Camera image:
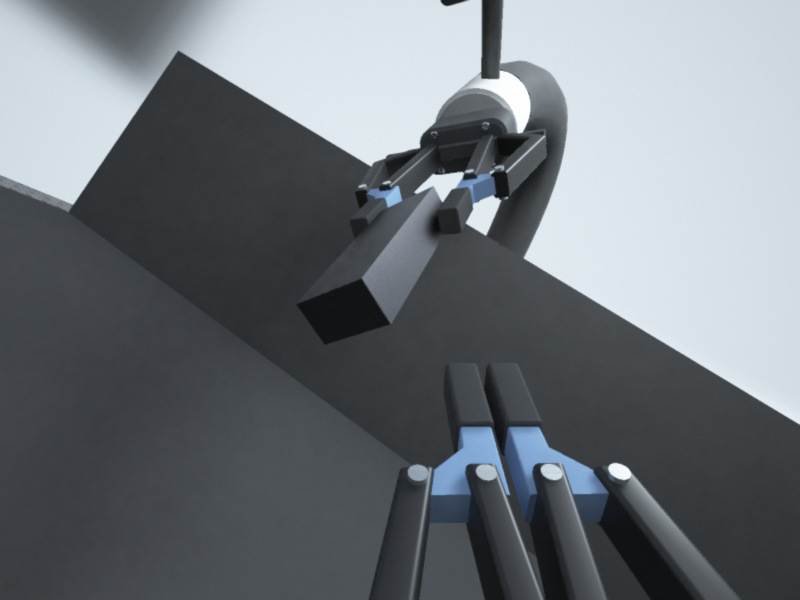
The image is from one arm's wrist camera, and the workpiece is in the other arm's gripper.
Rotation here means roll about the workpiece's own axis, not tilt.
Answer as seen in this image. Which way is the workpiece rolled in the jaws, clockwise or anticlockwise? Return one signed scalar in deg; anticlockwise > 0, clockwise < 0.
17

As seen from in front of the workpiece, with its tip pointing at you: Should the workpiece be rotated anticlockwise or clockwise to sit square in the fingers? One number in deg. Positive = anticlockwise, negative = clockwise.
-17

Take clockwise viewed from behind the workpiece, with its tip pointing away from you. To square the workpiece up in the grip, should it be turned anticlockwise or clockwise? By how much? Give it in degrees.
Anticlockwise, 17°

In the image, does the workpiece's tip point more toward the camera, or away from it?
Toward

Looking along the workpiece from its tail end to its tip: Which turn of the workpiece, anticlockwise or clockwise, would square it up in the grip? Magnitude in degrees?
Anticlockwise, 17°
